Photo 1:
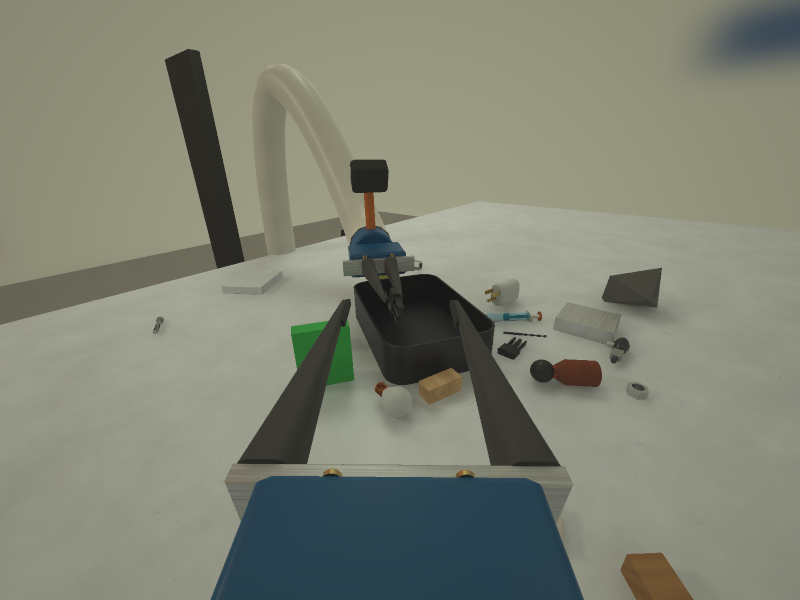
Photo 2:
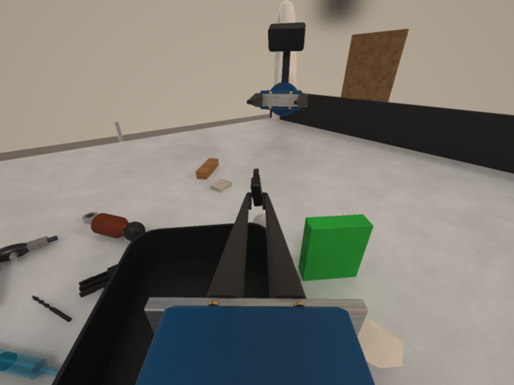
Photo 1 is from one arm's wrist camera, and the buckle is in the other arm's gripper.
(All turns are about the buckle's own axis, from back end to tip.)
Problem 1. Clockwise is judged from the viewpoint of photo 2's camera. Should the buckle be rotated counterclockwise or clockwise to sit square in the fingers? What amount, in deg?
Clockwise, 9 degrees

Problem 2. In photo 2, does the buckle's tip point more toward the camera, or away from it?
Away

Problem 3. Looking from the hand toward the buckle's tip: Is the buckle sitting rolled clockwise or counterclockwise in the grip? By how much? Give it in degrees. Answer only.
Counterclockwise, 9 degrees

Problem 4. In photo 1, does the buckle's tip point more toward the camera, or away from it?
Toward
